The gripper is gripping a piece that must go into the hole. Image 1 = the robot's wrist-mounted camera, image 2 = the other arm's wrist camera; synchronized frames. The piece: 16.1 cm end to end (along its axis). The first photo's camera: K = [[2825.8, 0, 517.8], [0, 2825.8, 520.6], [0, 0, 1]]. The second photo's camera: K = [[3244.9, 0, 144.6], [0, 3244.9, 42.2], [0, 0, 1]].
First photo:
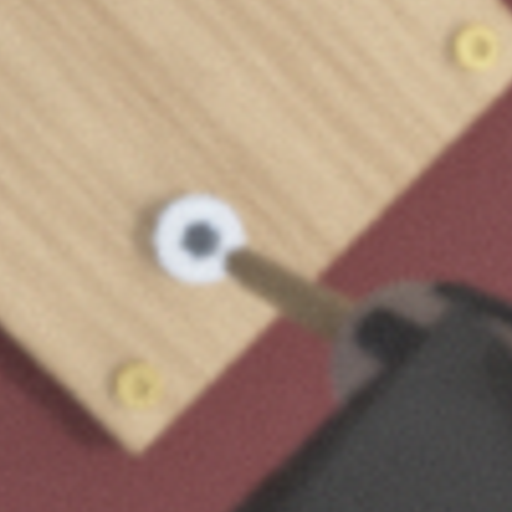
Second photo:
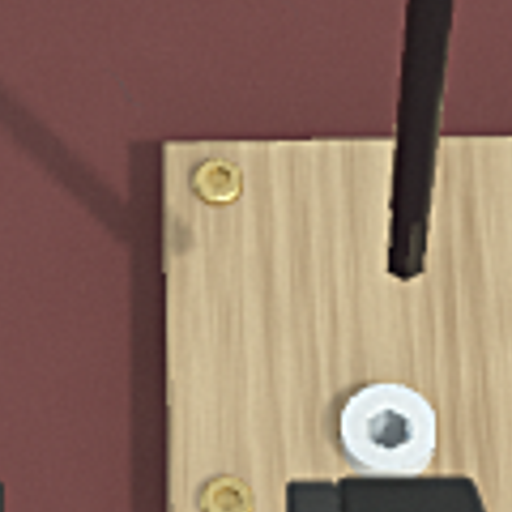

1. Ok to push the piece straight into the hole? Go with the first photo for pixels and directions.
Yes. It's lined up and straight, so slide it straight in.
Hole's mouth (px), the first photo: [199, 239]
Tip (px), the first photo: [239, 263]
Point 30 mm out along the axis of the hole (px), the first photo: [237, 262]
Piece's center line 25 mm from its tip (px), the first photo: [277, 285]
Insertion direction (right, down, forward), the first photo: [-0.23, -0.17, 0.96]
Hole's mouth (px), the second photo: [388, 426]
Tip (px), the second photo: [404, 264]
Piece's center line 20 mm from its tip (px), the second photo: [416, 143]
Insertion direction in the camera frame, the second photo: [0.02, 0.55, 0.84]
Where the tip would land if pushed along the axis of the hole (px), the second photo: [388, 426]
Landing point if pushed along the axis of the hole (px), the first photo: [199, 239]
